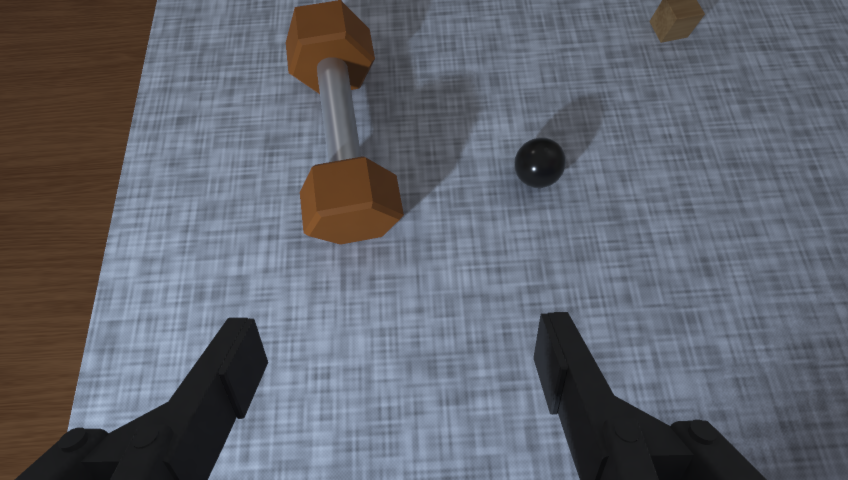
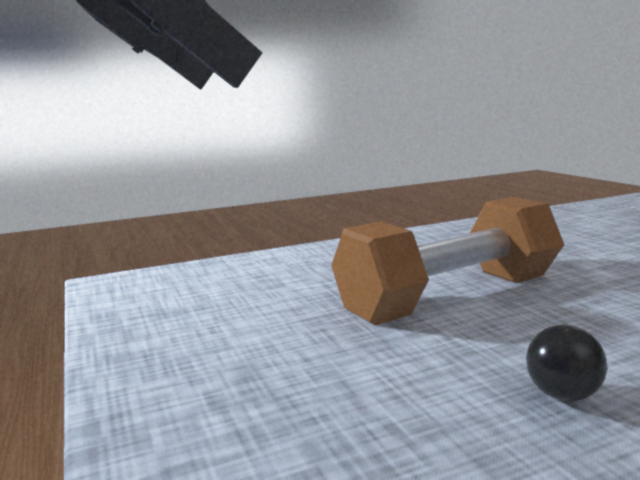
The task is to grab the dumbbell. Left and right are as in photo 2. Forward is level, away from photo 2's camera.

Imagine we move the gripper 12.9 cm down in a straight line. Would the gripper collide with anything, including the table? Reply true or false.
false
